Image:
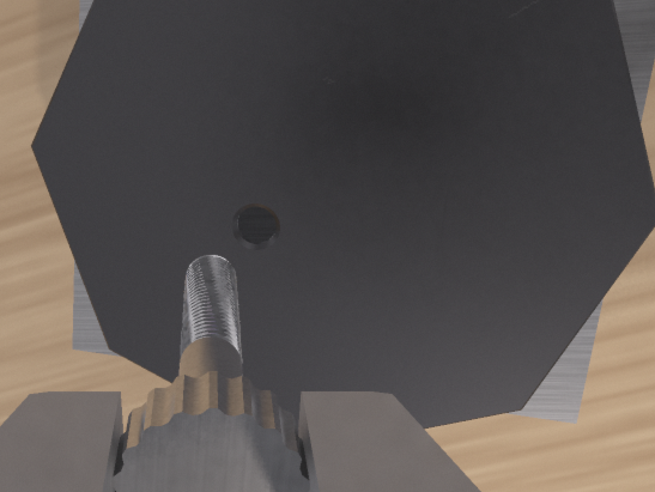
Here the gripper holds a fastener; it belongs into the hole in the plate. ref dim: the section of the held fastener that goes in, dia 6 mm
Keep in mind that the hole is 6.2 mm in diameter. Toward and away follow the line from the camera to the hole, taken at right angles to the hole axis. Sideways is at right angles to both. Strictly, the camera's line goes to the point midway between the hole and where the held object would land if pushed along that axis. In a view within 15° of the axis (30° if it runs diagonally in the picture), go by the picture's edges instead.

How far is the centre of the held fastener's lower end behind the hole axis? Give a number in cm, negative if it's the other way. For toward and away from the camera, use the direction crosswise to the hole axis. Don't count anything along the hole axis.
-0.7
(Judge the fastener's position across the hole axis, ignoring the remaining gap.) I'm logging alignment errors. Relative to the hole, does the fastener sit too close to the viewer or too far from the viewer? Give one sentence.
It sits too close to the viewer.
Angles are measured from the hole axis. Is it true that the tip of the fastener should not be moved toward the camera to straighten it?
No
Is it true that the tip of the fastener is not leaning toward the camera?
Yes
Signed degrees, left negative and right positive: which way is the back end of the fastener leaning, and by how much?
+10°
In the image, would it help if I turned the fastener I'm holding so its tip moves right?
Yes
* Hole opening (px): (255, 226)
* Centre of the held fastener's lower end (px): (210, 277)
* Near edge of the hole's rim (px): (264, 210)
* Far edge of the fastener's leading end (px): (200, 298)
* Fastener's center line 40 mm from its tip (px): (210, 457)
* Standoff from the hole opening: 4.1 cm
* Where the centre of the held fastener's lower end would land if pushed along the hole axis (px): (260, 183)
